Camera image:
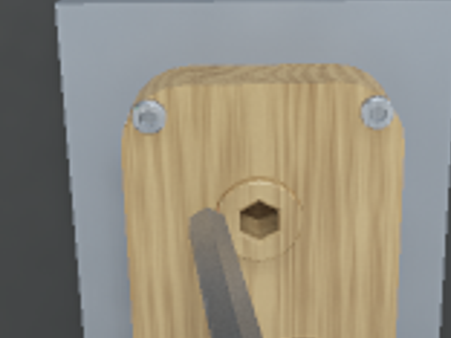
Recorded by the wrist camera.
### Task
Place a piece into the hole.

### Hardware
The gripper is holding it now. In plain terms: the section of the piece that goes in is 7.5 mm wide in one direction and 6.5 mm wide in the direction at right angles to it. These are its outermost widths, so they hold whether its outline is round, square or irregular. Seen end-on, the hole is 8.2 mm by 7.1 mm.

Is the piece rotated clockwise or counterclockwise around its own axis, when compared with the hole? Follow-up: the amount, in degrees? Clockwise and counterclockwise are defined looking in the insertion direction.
0°
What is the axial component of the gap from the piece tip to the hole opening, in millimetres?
0.6 mm
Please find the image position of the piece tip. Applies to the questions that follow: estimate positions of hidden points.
[206, 224]
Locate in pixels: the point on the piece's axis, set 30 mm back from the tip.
[229, 311]
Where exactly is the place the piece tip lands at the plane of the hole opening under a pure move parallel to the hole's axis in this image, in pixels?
[206, 223]
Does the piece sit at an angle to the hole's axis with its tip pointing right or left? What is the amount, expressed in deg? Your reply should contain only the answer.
left, 9°
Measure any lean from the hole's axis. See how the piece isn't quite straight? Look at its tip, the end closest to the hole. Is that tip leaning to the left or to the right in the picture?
Left
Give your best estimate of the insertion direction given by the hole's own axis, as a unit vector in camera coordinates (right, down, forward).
[-0.06, -0.30, 0.95]
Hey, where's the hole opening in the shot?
[259, 222]
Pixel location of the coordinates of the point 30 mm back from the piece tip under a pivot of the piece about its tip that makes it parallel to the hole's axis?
[199, 315]
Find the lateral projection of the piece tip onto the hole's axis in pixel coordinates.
[259, 223]
